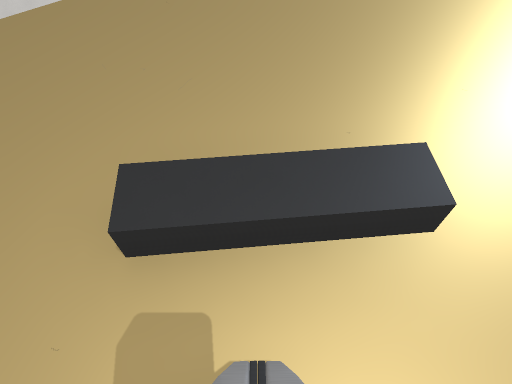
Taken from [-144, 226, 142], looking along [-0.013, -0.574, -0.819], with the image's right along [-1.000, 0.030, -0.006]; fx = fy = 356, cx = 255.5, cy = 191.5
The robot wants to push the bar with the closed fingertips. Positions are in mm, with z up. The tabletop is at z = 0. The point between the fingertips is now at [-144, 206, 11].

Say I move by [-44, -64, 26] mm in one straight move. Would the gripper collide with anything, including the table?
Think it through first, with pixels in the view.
Path of the gripper's tip: [257, 365] to [366, 164]
Height above the table: 11 mm to 37 mm
Nothing is in the way.
Answer: No

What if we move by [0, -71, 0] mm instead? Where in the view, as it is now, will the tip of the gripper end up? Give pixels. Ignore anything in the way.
[252, 192]
